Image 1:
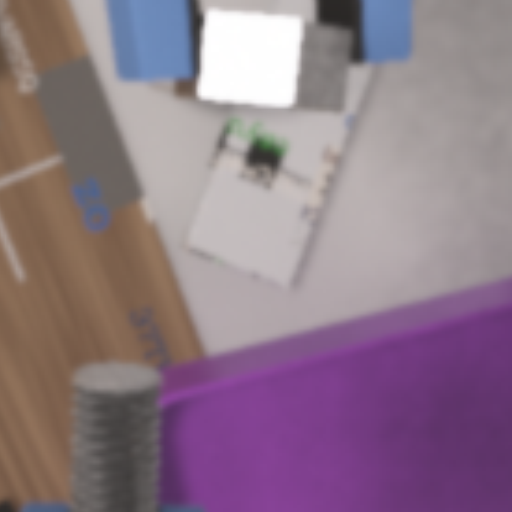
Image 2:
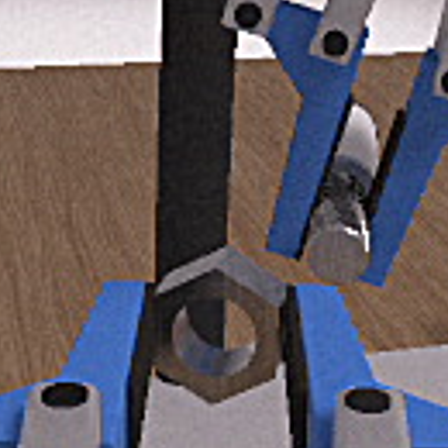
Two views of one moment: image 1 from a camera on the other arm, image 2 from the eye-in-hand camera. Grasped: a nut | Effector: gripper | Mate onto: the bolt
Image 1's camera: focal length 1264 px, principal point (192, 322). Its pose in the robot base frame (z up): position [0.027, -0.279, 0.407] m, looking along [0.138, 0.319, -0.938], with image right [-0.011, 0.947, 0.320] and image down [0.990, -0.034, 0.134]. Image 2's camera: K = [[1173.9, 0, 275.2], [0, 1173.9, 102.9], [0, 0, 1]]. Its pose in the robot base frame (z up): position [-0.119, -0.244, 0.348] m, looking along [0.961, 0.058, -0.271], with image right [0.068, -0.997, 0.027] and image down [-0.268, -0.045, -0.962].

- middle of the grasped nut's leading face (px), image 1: (257, 105)
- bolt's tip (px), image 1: (117, 373)
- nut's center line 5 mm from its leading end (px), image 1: (262, 57)
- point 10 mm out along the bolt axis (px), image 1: (119, 283)
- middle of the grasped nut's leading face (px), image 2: (226, 311)
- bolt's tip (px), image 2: (337, 256)
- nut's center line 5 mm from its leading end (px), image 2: (219, 326)
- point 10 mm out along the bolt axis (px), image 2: (336, 277)
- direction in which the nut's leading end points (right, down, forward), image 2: [0.14, -0.21, 0.97]
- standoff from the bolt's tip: 0.0292 m
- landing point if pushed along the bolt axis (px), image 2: (246, 246)
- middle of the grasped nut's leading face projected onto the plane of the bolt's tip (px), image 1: (243, 369)

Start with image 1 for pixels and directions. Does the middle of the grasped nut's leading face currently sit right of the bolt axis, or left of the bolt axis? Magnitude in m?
0.0139 m right

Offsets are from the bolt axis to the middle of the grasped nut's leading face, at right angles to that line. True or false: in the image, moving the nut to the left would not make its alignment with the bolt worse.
True

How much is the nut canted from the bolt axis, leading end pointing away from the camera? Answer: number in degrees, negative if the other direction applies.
-4

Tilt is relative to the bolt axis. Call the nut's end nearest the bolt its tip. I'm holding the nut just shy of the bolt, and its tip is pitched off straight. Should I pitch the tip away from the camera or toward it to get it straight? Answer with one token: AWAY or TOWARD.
AWAY

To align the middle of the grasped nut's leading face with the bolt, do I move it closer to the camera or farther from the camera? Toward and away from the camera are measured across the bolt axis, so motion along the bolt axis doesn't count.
closer

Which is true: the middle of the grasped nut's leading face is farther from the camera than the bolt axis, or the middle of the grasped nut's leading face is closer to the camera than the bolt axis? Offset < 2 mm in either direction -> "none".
farther

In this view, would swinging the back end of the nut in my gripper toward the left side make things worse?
No

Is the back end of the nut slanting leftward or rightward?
It slants rightward.

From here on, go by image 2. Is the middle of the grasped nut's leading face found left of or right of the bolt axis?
left

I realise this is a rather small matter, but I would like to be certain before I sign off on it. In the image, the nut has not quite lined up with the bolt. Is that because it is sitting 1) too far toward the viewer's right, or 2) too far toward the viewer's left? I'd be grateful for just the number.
2
